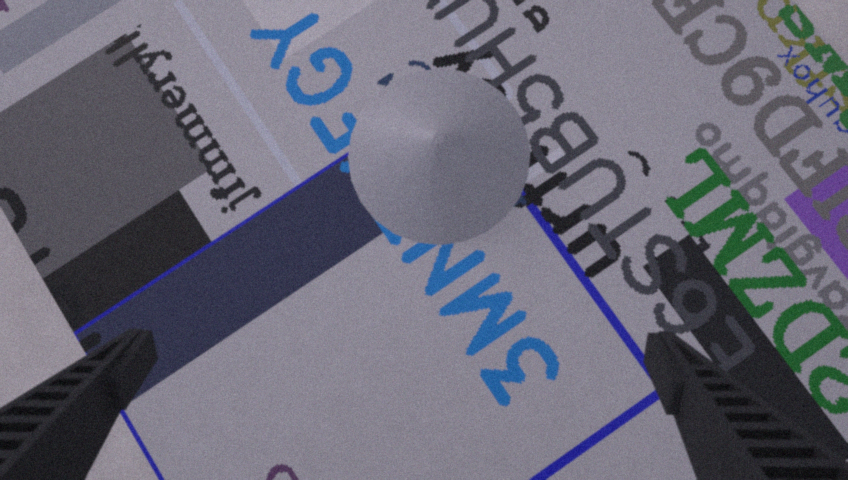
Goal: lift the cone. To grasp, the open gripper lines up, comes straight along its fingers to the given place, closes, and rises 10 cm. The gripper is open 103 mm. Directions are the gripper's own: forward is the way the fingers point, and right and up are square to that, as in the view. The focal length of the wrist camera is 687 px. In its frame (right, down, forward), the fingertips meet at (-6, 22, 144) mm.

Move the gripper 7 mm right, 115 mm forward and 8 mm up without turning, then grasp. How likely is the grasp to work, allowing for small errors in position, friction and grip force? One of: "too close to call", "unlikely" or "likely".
unlikely

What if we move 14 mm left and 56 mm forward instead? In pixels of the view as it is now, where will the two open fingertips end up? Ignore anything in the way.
(182, 232) and (544, 232)

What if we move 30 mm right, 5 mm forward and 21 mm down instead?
(309, 410) and (761, 413)

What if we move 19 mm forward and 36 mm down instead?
(209, 417) and (606, 420)

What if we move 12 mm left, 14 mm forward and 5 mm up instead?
(124, 289) and (577, 290)

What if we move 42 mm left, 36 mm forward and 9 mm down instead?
(57, 294) and (442, 296)

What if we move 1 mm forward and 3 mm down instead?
(160, 350) and (641, 353)
